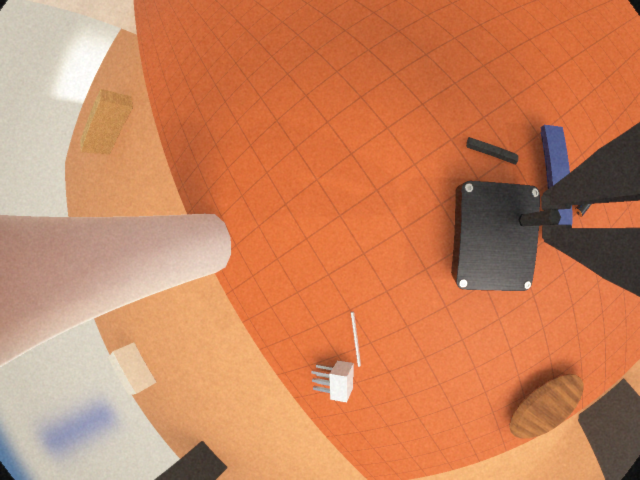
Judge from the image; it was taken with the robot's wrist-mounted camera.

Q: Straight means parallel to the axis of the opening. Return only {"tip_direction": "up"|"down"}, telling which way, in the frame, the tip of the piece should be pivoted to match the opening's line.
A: {"tip_direction": "up"}

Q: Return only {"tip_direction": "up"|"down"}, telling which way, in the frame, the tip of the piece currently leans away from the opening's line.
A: {"tip_direction": "down"}

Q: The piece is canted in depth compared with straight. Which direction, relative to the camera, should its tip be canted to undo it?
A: Toward the camera

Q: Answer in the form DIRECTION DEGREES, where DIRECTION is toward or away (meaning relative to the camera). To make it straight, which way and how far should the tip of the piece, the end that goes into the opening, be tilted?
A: toward 2.6
